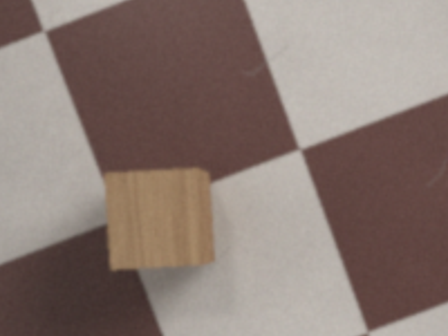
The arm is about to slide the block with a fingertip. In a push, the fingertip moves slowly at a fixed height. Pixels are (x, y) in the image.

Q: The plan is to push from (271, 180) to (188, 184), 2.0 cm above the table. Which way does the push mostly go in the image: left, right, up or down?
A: left

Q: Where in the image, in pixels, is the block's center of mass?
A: (162, 219)

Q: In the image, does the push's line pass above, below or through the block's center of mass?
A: Above it

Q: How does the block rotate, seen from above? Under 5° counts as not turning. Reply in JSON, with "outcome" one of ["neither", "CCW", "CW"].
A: {"outcome": "CCW"}
